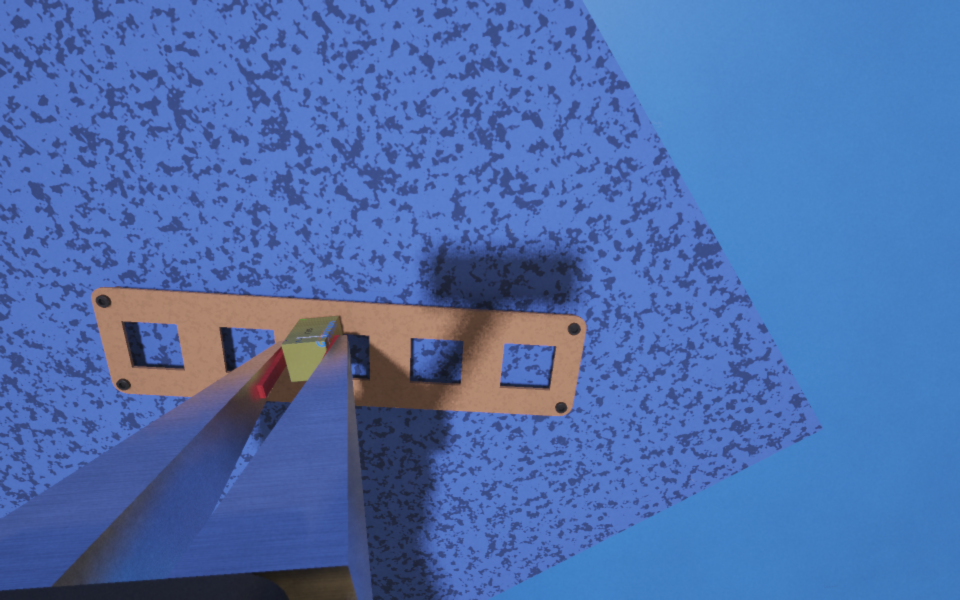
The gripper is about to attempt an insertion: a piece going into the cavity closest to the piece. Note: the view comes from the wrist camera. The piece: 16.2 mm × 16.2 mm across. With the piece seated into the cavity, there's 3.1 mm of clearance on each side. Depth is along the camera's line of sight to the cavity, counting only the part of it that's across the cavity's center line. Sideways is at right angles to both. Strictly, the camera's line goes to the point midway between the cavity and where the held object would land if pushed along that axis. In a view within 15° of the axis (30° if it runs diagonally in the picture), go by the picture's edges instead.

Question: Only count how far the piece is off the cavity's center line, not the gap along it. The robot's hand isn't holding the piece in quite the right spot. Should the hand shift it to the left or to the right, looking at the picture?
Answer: It should shift it to the right.

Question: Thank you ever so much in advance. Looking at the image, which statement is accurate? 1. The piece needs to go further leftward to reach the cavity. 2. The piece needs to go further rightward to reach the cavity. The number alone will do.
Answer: 2

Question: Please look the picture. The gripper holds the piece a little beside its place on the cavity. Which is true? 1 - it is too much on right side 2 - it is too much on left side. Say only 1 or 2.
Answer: 2

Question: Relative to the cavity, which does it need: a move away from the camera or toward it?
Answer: away

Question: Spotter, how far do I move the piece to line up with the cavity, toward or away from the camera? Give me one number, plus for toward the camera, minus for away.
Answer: -7 mm

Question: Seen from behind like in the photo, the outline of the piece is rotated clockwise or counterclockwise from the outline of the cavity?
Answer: counterclockwise

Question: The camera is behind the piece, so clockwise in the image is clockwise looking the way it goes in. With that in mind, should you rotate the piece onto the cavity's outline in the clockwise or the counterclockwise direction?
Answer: Rotate it in the clockwise direction.
